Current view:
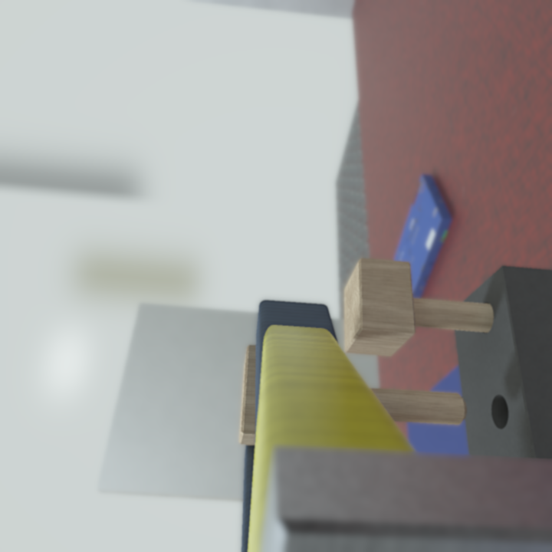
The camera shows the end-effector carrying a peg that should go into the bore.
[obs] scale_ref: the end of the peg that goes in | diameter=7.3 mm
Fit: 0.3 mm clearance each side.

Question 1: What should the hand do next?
It's lined up and straight, so push it straight in.

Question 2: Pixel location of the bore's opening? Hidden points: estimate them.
(499, 411)

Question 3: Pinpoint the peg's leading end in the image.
(461, 409)

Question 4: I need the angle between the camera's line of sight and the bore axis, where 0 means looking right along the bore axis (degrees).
61.9°

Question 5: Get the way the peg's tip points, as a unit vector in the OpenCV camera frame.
[0.99, 0.08, 0.07]

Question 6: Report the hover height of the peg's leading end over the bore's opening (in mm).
9.0 mm

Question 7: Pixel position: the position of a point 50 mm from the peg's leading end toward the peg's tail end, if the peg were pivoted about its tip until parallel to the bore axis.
(247, 393)

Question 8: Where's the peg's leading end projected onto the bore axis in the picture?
(461, 408)

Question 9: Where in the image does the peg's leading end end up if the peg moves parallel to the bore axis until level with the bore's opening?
(499, 411)
